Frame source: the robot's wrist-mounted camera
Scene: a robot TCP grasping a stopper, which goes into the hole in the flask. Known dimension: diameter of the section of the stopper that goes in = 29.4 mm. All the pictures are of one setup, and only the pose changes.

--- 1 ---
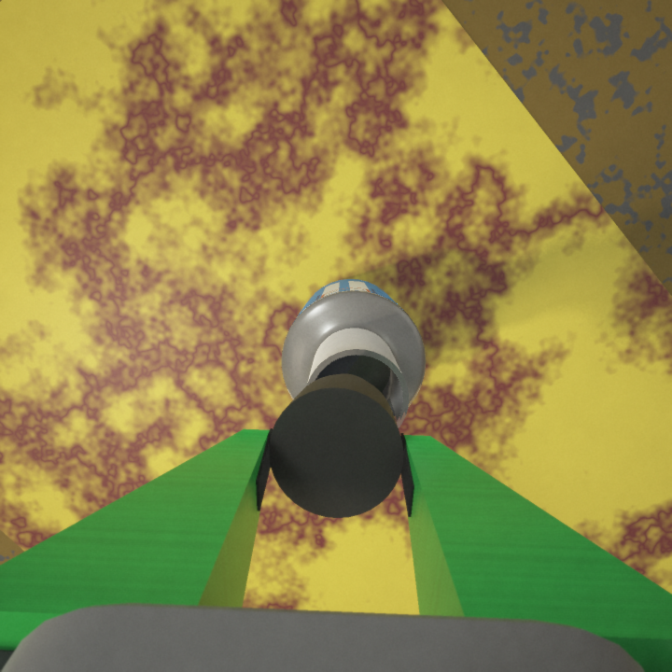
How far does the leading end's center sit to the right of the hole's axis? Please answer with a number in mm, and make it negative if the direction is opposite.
-4

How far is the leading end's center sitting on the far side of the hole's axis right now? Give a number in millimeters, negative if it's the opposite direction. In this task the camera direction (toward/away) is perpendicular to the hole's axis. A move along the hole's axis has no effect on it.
1
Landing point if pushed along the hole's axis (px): (344, 404)
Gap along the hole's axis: 4 mm

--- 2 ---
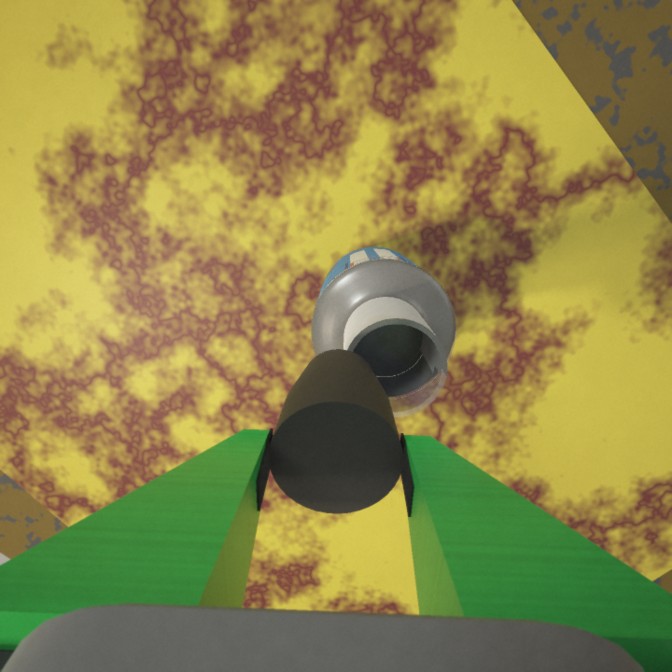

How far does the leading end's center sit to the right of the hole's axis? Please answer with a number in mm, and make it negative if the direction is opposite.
-18
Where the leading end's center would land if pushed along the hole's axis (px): (338, 374)
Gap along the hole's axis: 7 mm

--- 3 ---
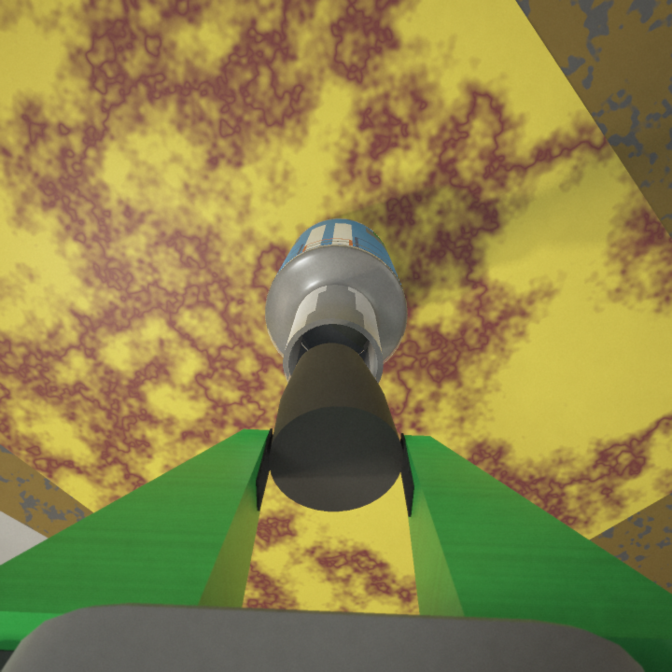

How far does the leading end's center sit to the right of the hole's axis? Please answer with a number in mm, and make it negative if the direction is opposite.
-1

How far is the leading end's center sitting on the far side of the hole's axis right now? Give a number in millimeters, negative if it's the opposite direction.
-2
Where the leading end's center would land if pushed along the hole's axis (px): (331, 358)
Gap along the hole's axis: 12 mm

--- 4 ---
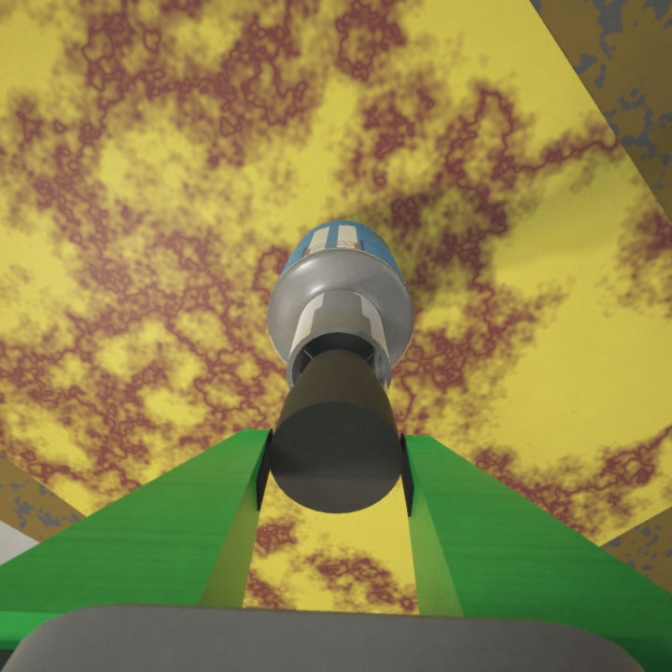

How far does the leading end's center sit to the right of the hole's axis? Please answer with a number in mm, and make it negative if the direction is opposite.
0

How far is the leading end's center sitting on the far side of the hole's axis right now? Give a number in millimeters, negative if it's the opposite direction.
0
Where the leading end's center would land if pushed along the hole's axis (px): (338, 375)
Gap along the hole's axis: 4 mm

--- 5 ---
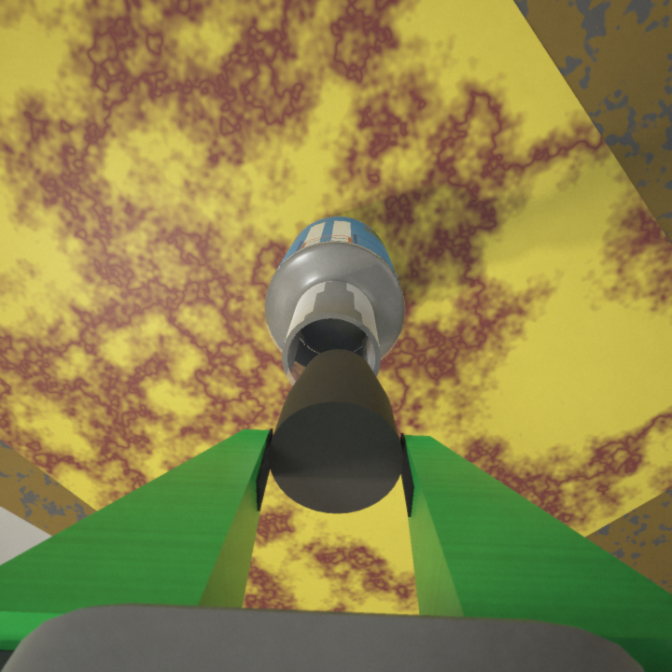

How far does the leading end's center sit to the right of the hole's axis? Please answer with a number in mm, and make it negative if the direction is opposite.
3

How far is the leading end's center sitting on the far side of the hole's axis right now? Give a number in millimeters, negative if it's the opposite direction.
1
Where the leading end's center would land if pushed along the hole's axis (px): (339, 361)
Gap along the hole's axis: 15 mm

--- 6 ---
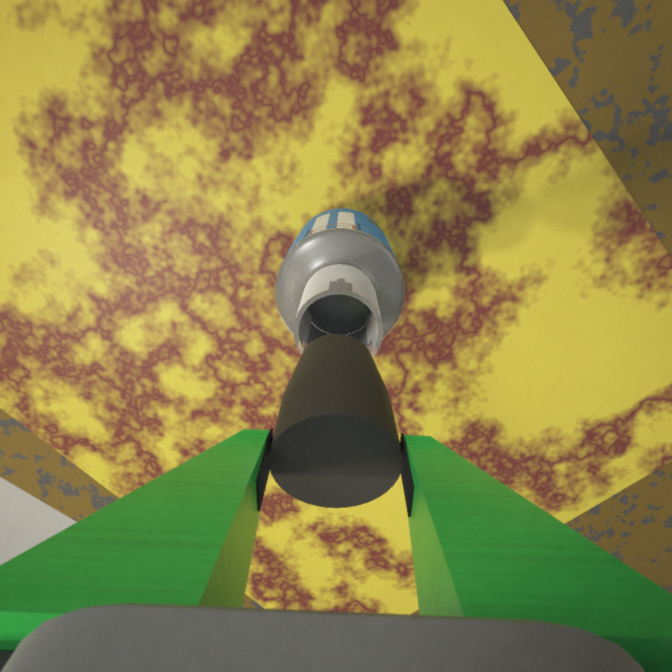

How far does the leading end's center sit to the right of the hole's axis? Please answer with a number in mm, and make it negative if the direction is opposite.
0

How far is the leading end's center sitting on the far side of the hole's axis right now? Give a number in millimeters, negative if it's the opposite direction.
-3
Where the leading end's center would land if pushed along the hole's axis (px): (338, 325)
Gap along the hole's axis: 34 mm

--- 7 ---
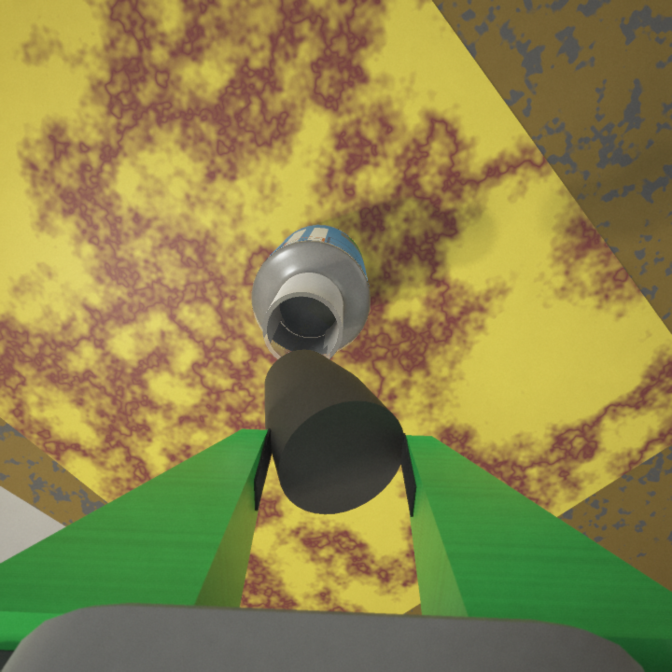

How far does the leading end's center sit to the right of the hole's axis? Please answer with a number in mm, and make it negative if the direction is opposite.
4

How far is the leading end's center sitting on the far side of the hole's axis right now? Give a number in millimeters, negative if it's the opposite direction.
-2
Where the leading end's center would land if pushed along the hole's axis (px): (311, 328)
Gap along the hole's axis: 54 mm

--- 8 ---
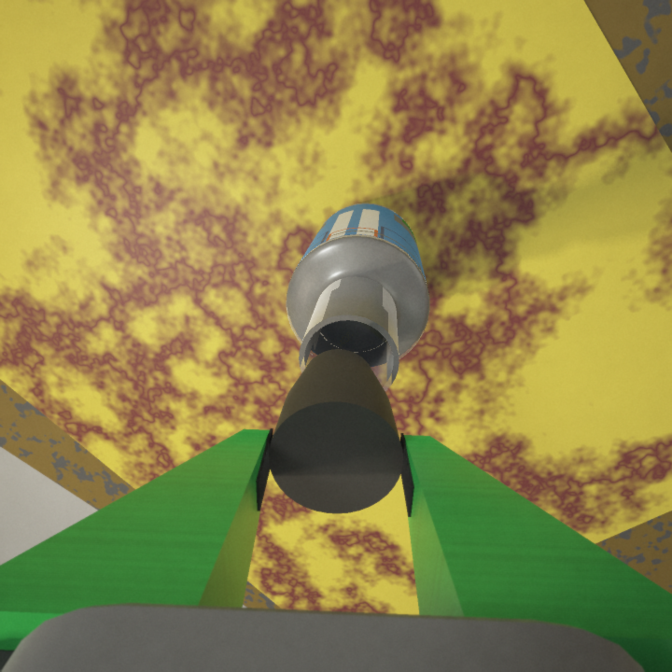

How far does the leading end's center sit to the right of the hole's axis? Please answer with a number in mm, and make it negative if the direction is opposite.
-2

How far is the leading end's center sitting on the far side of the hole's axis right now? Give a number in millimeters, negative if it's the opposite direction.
1
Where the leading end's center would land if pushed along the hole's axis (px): (341, 362)
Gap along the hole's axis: 13 mm
